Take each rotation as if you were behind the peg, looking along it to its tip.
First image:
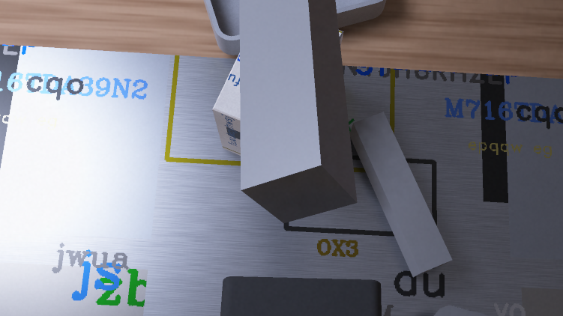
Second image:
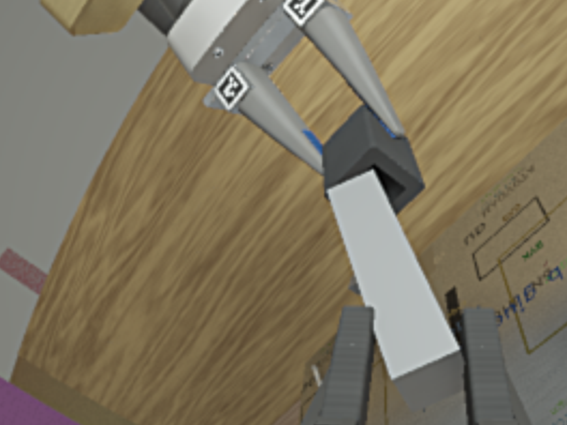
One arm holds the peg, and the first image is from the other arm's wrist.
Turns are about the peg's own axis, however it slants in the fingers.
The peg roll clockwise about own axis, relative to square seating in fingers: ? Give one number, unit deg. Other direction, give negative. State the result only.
-18
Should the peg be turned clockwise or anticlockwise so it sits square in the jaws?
Clockwise
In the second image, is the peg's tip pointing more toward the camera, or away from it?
Away
